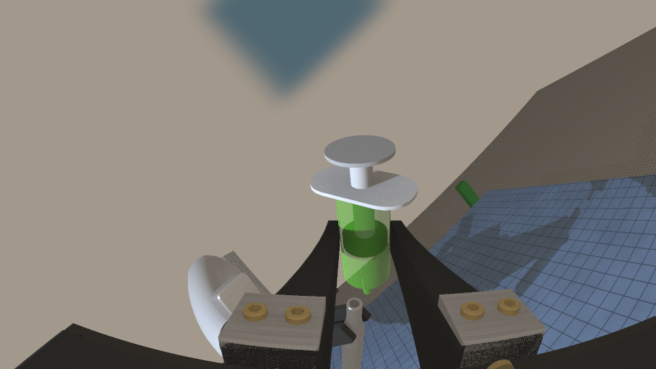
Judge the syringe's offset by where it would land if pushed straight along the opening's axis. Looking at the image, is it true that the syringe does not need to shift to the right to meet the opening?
Yes

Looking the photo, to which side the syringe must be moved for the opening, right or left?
Left

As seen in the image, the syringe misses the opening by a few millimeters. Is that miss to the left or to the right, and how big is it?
To the right, 6 mm

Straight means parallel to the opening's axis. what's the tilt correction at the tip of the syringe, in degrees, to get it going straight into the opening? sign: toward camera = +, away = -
-2°

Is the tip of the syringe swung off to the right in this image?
Yes.

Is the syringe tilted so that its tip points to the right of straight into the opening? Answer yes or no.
yes
